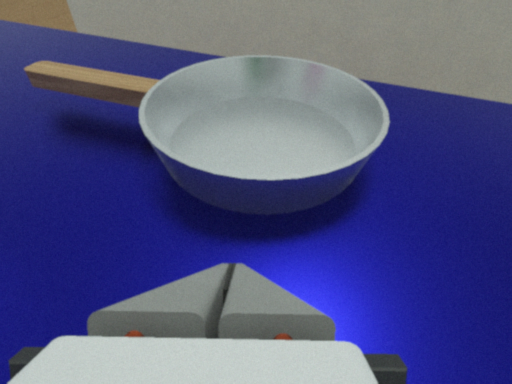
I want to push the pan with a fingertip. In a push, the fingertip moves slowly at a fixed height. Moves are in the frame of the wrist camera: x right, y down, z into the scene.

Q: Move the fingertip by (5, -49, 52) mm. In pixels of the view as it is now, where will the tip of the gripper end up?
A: (245, 172)

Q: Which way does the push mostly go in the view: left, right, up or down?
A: up

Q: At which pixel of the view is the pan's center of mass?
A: (251, 129)

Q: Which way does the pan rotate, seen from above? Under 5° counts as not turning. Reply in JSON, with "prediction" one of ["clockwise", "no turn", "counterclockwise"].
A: {"prediction": "no turn"}
